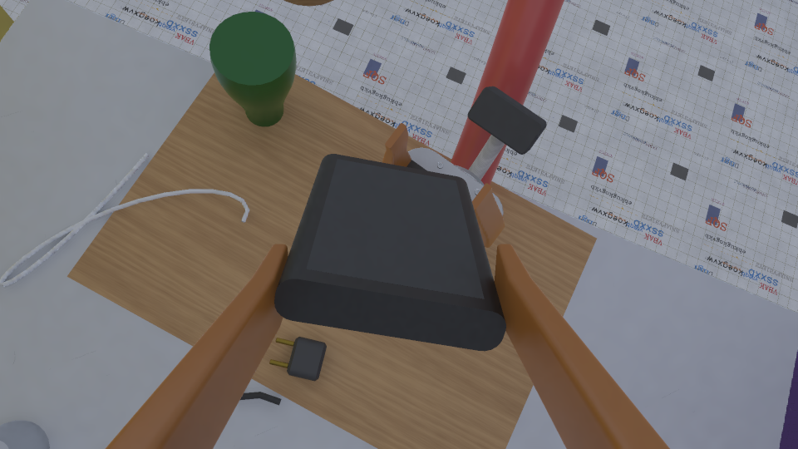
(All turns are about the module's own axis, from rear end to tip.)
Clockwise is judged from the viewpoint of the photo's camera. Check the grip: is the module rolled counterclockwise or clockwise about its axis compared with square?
clockwise
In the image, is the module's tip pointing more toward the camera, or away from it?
away
